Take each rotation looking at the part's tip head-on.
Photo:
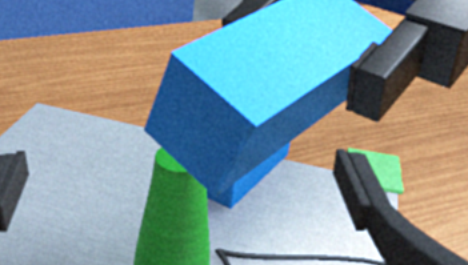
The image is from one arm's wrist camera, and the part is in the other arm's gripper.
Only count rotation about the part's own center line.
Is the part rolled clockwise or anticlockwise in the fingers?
clockwise
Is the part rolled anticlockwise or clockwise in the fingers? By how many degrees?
clockwise, 19°
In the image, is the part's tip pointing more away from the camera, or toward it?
toward
